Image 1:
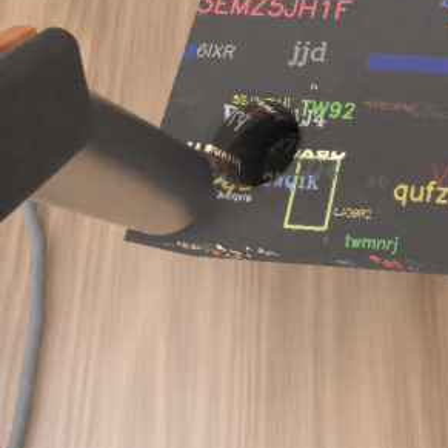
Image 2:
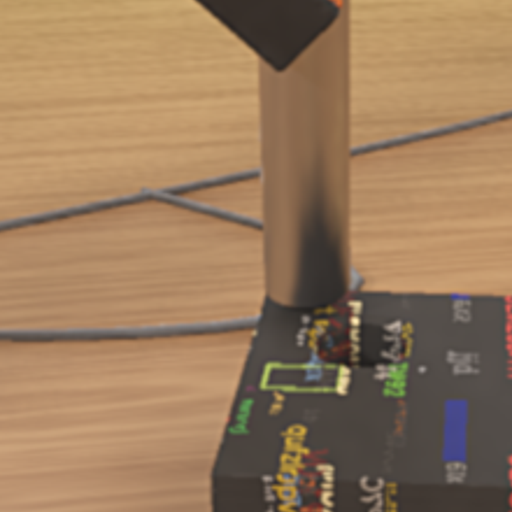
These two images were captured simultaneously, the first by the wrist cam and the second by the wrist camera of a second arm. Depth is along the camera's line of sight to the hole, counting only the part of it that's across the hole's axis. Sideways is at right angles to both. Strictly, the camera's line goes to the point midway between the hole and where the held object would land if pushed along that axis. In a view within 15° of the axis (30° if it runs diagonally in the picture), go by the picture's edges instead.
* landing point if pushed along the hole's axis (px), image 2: (308, 309)
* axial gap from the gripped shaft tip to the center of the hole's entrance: 2.9 mm
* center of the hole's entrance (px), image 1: (253, 140)
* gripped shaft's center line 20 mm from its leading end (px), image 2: (306, 191)
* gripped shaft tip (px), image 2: (307, 294)
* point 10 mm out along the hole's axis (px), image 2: (360, 286)

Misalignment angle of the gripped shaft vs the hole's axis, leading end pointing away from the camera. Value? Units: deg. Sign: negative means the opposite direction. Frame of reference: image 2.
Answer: 3

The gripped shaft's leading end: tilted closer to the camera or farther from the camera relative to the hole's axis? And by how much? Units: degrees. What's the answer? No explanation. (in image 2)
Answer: 3° farther

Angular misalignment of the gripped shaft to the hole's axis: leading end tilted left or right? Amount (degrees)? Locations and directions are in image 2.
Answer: 0°

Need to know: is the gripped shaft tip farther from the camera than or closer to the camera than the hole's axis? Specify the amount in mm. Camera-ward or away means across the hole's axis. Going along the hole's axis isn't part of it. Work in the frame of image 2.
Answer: 11.2 mm farther
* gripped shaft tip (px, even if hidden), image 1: (173, 190)
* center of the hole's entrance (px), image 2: (360, 339)
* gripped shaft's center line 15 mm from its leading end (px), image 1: (128, 171)

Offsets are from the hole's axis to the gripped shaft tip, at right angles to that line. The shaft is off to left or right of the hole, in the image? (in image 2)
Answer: Left
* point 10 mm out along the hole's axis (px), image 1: (228, 125)
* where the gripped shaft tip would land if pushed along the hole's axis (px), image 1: (181, 193)

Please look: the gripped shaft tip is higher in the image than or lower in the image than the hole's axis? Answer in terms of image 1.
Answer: lower

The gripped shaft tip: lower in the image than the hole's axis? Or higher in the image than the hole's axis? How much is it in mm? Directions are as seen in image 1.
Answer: 12.9 mm lower

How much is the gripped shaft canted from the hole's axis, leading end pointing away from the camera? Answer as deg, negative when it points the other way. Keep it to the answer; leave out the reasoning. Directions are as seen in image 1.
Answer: 3

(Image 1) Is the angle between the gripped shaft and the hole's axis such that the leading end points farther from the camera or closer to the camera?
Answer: farther
